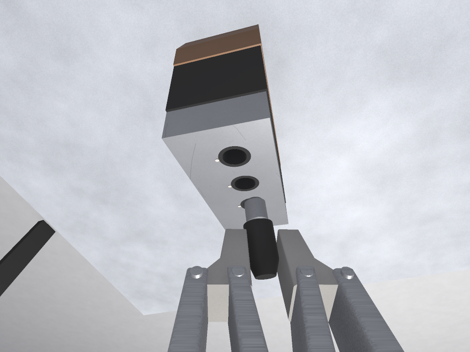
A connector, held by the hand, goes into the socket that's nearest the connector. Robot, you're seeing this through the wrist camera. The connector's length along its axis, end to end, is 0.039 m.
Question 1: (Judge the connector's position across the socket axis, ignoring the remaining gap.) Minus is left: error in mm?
4.5 mm
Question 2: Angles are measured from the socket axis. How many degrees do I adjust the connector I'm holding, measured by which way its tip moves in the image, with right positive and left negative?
4°
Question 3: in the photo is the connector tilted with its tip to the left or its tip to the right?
left
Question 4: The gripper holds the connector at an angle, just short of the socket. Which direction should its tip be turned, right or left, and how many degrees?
Right, 4 degrees
